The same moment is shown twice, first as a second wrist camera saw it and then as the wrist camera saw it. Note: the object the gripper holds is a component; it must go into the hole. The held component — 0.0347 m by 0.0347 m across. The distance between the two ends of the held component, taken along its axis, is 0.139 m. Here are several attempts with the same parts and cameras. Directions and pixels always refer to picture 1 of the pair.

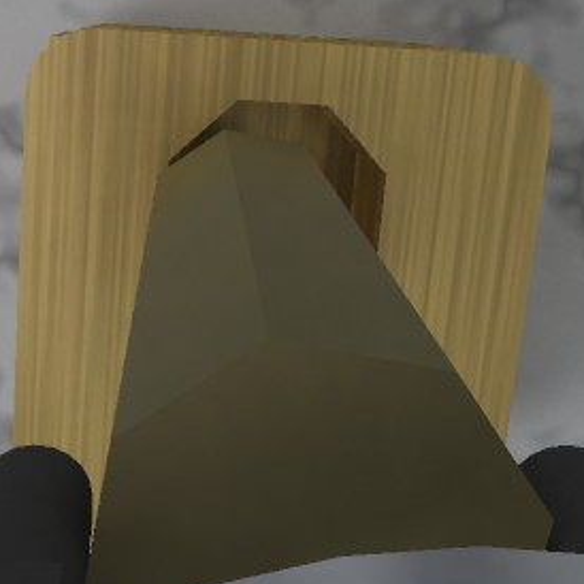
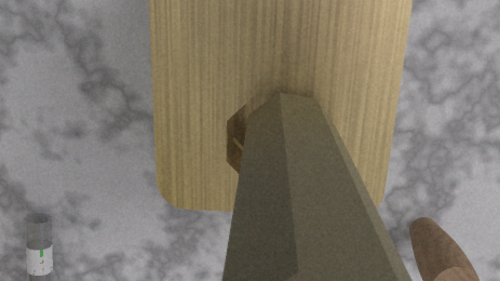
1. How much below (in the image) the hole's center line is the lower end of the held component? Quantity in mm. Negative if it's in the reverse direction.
+3

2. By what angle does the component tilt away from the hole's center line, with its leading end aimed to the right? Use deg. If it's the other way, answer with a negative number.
+1

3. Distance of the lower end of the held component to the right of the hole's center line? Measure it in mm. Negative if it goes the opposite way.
-6

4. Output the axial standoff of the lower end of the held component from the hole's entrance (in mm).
4

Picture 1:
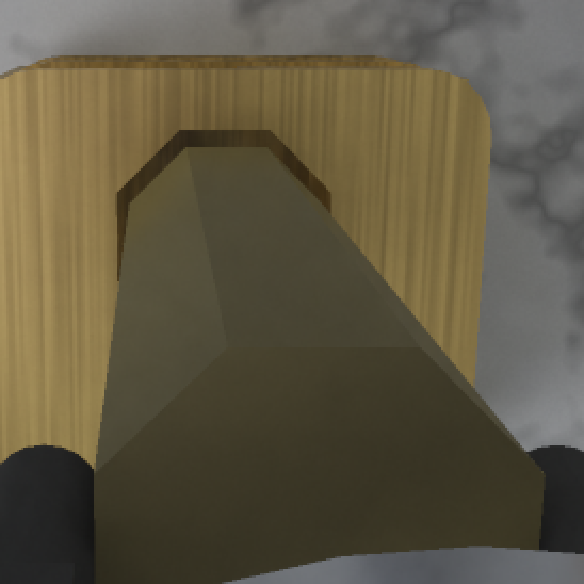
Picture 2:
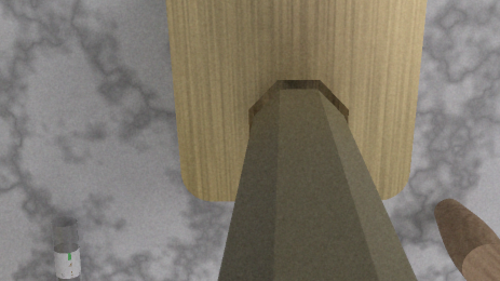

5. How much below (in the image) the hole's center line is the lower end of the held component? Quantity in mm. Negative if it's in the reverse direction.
0

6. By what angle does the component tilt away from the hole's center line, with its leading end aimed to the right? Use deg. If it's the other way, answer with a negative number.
0

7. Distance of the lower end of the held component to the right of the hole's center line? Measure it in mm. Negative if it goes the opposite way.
0

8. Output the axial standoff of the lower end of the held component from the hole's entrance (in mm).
6

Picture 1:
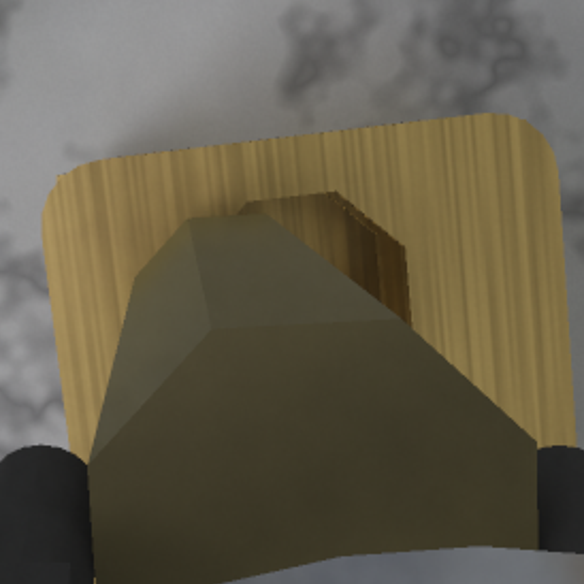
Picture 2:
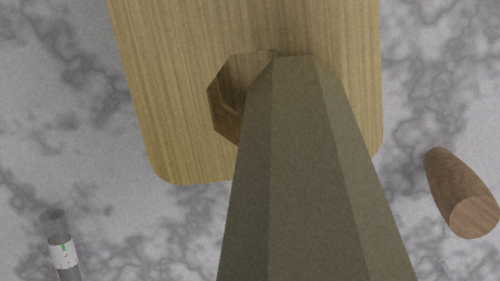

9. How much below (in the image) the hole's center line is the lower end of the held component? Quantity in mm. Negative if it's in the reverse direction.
+1

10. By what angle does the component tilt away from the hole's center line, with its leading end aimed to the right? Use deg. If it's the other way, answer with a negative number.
0

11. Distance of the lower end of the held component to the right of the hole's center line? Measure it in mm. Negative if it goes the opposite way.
-13

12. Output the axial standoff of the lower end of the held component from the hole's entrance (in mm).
2
